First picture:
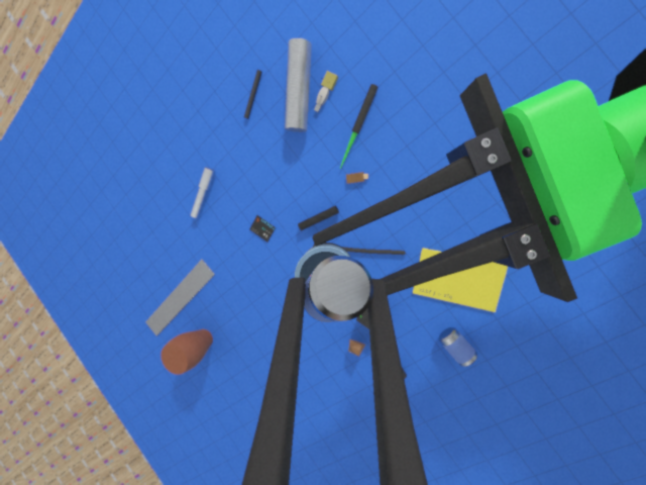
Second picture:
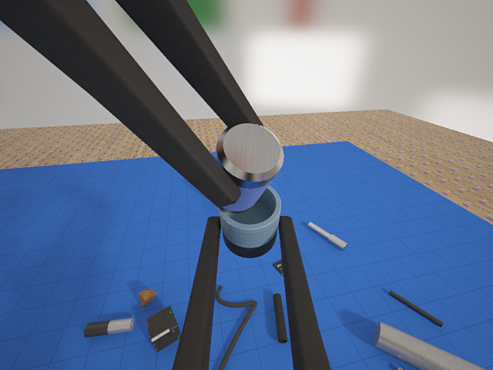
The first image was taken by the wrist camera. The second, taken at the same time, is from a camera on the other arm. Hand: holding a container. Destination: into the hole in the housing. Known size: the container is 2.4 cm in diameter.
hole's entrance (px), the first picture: (325, 277)
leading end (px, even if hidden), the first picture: (325, 296)
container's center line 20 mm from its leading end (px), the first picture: (333, 292)
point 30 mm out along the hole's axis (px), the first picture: (323, 291)
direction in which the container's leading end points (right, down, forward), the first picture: [-0.16, 0.27, 0.95]
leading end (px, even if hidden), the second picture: (233, 191)
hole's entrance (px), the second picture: (249, 202)
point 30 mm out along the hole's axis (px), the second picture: (249, 154)
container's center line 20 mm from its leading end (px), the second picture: (241, 173)
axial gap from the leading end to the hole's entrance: 4.0 mm
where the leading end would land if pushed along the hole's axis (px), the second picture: (233, 196)
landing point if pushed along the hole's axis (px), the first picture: (325, 294)
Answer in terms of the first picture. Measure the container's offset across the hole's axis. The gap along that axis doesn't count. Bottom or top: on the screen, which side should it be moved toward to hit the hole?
top
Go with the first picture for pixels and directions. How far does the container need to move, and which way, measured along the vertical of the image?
8.7 mm toward the top
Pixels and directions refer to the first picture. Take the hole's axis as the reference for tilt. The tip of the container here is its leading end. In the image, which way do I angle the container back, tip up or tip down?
Tip up
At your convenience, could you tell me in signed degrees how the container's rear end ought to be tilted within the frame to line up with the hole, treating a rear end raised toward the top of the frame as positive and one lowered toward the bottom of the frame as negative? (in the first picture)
-19.5°
